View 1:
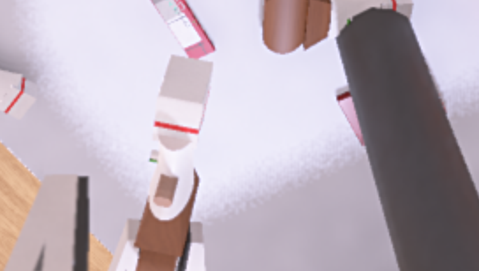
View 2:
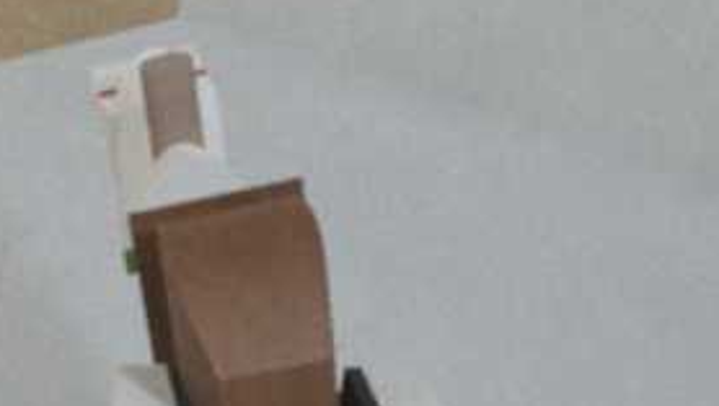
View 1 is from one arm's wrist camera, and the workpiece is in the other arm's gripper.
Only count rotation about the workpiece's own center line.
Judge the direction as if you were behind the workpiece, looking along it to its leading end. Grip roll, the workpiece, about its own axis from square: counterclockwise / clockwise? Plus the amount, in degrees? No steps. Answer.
13.0° counterclockwise
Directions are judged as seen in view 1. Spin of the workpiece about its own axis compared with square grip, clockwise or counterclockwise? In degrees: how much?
13.0° clockwise
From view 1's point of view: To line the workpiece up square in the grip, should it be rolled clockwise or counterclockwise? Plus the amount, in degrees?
13.0° counterclockwise
